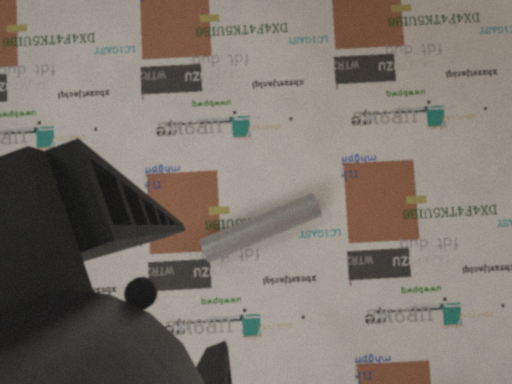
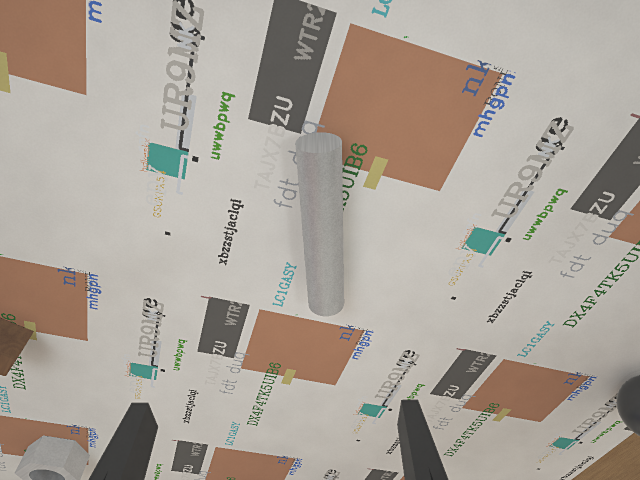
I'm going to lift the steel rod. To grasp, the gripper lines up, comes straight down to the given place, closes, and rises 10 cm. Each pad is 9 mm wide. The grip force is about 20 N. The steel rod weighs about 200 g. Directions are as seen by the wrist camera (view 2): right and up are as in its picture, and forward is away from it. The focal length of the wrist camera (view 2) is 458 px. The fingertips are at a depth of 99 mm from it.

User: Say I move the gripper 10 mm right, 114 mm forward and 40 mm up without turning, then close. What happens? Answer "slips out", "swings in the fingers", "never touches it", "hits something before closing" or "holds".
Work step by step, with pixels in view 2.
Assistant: Open fingertips: (263, 235) and (377, 234)
Their height above the table: 11 mm
Way in: clear.
The fingers overlap it by 8 mm from their tips.
Width at the pads: 18 mm
Once gripped, the pads press on it about 5° from head-on.
Weight: about 200 g
Center of mass: (322, 233), 0 mm horizontally from the middle of where it's gripped
The pads can hold that.
Answer: holds
